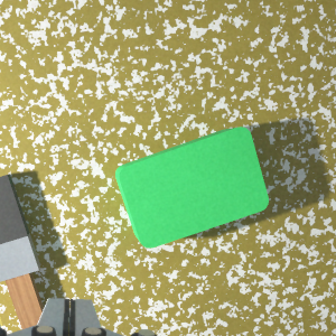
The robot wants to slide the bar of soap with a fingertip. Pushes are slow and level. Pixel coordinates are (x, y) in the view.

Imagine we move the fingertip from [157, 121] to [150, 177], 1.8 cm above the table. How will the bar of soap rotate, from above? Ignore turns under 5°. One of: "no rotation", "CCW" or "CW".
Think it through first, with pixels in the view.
In the view, it goes mostly down.
The center of mass is at [188, 187].
The push's line passes left of the center of mass.
Pushing down, left of the center of mass, turns it counterclockwise.
Answer: CCW
